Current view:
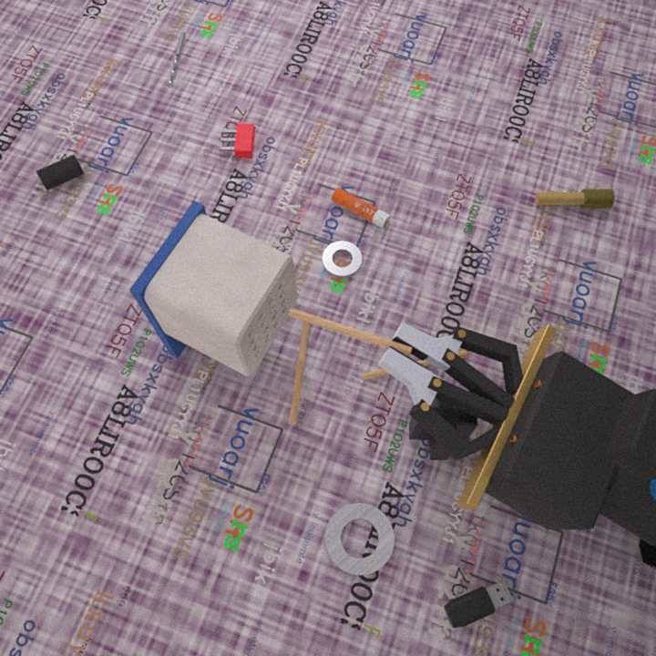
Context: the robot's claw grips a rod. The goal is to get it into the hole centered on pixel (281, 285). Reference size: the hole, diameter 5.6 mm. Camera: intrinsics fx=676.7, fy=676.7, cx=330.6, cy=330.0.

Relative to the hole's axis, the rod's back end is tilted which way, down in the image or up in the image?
Up
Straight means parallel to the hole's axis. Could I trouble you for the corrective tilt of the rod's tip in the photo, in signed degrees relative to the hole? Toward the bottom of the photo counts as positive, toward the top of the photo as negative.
-8°
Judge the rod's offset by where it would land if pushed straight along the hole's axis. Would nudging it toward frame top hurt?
No
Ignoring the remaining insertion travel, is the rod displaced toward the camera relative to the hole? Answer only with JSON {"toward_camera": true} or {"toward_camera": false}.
{"toward_camera": false}
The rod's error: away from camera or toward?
Away from the camera.
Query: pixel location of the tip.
(290, 312)
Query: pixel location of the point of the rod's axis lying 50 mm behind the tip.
(375, 339)
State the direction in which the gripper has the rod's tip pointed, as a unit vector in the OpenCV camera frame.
[-0.94, -0.31, 0.14]
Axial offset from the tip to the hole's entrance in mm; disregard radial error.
10.2 mm
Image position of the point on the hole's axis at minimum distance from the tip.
(297, 293)
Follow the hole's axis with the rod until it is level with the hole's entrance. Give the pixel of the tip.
(274, 304)
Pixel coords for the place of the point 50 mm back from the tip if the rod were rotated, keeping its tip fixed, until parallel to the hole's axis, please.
(369, 351)
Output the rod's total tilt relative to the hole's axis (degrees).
9 deg
